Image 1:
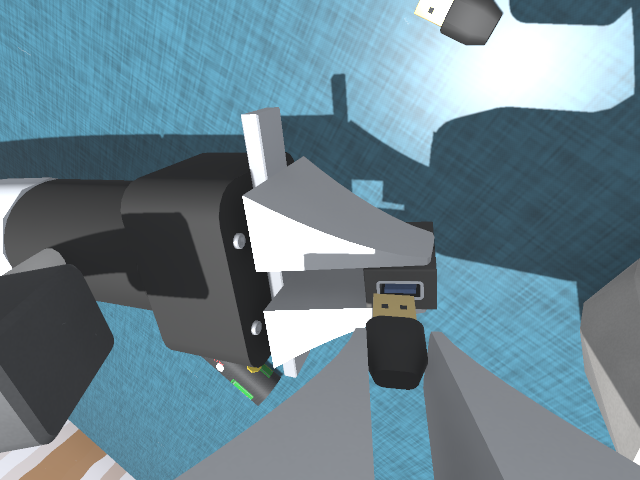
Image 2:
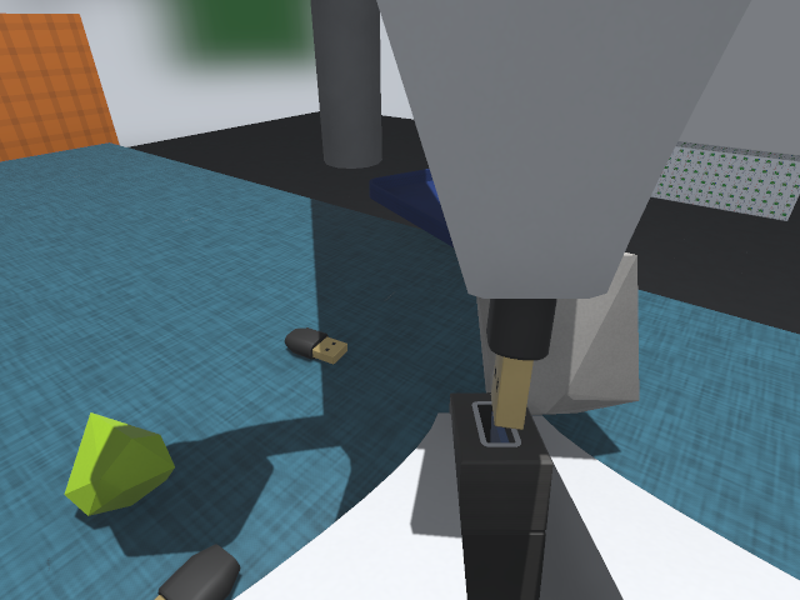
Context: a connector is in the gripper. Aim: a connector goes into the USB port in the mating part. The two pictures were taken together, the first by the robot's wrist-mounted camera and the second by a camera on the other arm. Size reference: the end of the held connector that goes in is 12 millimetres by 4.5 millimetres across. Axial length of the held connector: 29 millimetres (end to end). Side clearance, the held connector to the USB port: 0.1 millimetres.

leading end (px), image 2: (505, 411)
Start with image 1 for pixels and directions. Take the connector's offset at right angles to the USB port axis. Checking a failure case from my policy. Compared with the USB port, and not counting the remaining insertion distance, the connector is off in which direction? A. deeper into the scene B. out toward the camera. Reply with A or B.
A
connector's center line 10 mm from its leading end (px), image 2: (513, 356)
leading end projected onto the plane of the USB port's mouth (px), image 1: (393, 293)
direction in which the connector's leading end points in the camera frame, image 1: [0.14, -0.51, 0.85]
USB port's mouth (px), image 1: (399, 290)
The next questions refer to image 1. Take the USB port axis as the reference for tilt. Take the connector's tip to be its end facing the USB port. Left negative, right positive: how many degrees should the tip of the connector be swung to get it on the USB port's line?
5.2°
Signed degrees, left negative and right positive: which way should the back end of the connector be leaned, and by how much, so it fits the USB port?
-5.2°
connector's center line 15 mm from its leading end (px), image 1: (394, 336)
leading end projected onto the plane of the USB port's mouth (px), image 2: (504, 428)
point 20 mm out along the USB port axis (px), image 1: (396, 332)
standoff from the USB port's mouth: 3 mm
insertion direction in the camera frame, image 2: [0.02, 0.95, 0.31]
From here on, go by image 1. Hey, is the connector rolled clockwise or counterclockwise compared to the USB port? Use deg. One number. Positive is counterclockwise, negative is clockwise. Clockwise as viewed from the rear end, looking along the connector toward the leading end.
-6.7
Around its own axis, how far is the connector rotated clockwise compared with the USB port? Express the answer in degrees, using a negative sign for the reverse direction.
6.7
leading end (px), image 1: (393, 300)
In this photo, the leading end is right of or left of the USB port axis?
left
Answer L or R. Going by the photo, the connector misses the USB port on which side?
L
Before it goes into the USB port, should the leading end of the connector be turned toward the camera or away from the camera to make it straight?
away
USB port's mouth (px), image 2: (495, 422)
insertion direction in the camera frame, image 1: [0.23, -0.43, 0.87]
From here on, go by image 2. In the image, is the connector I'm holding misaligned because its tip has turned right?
No
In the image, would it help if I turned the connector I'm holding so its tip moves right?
Yes
